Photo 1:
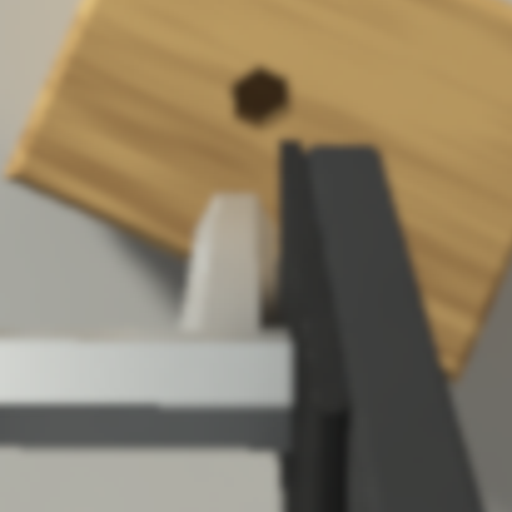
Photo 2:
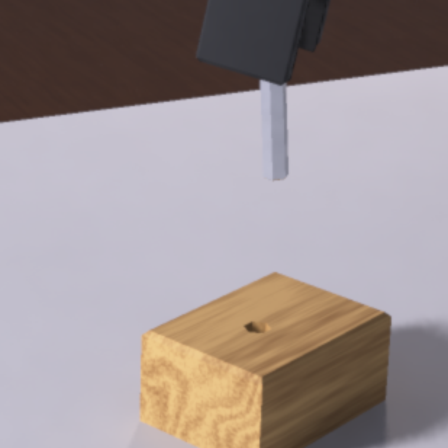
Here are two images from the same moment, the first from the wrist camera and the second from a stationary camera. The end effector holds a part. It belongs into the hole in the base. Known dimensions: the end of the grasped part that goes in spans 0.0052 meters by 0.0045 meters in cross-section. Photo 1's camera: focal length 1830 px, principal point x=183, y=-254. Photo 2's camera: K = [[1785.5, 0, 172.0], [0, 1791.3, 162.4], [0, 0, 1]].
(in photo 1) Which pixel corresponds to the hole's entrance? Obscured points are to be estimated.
x=261, y=99

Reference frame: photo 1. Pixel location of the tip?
x=236, y=226

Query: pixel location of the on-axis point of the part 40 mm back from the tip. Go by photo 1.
x=230, y=364

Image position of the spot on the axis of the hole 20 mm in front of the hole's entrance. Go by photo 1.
x=273, y=139

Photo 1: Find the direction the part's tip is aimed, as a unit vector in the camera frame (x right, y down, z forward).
[0.03, 0.10, 0.99]

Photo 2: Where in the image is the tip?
x=276, y=176

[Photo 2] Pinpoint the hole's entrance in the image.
x=257, y=327

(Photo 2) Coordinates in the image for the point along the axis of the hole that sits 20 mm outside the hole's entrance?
x=261, y=238

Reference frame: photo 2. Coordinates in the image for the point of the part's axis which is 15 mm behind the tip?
x=273, y=105

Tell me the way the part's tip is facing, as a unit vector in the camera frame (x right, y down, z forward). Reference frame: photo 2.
[0.05, 0.93, 0.36]

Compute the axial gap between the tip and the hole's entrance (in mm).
35.1 mm

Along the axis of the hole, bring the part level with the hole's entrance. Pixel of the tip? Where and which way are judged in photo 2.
x=268, y=336

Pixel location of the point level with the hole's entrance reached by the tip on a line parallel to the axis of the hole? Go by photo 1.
x=224, y=136

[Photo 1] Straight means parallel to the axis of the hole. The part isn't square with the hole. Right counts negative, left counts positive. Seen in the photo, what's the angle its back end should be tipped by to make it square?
-2°

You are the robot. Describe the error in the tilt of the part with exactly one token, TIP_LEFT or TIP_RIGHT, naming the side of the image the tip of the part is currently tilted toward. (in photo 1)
TIP_RIGHT

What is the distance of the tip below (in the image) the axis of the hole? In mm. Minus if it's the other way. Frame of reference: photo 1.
3.3

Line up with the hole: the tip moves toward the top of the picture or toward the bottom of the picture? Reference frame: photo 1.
up

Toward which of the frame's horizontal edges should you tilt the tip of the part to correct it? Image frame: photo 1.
Toward the top edge

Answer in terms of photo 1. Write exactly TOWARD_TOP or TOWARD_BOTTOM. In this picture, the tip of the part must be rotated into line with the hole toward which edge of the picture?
TOWARD_TOP

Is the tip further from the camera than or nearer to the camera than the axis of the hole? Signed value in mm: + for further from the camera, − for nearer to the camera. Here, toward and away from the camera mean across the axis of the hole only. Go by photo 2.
-3.9
